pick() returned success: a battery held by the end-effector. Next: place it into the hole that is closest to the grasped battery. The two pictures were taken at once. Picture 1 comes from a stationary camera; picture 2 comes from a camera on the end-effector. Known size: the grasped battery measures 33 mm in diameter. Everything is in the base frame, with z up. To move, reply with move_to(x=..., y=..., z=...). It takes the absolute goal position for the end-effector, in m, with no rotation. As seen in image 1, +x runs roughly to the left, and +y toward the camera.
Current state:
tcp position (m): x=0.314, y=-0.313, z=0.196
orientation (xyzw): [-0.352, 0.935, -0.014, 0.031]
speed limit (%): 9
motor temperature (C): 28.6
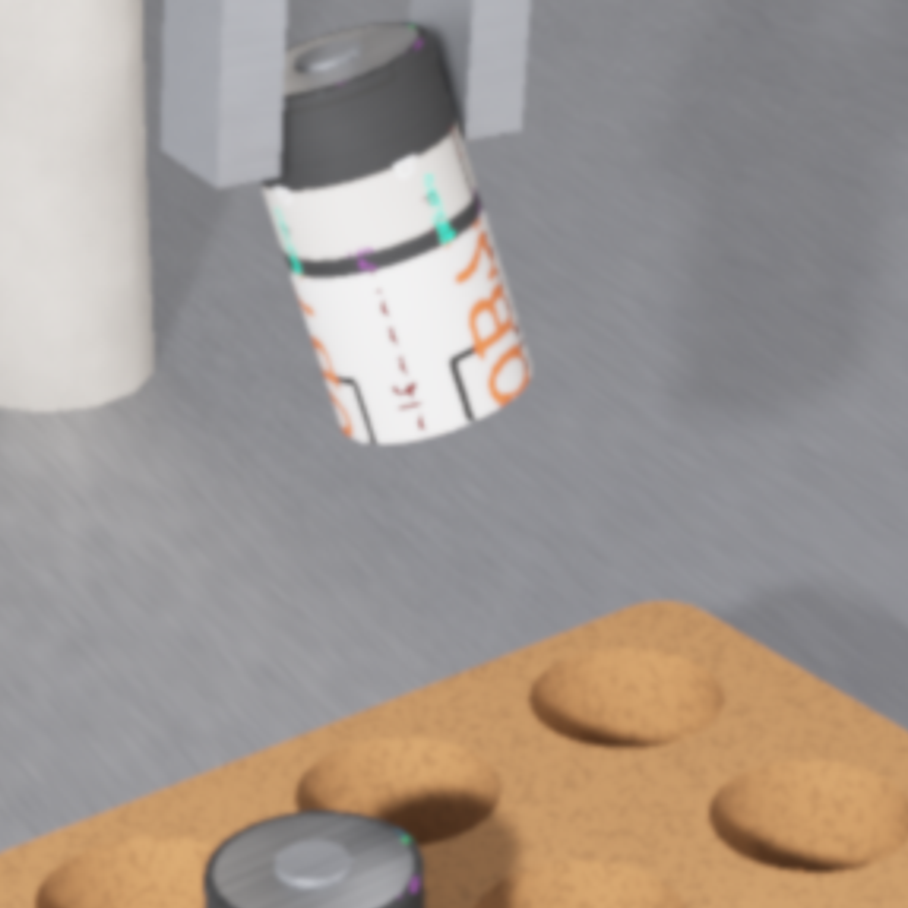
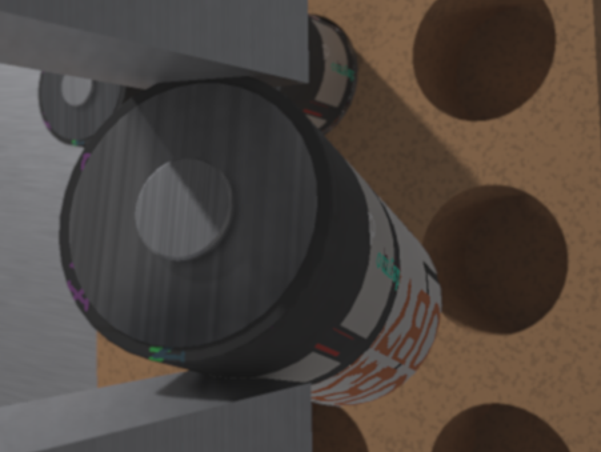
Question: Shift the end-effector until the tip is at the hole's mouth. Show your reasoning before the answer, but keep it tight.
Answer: Now at x=0.314, y=-0.313, z=0.196
Move by x=0.007, y=0.006, z=-0.073
x: 0.314 + 0.007 = 0.321
y: -0.313 + 0.006 = -0.307
z: 0.196 - 0.073 = 0.123
So: move_to(x=0.321, y=-0.307, z=0.123)
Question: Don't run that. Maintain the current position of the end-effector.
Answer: move_to(x=0.314, y=-0.313, z=0.196)
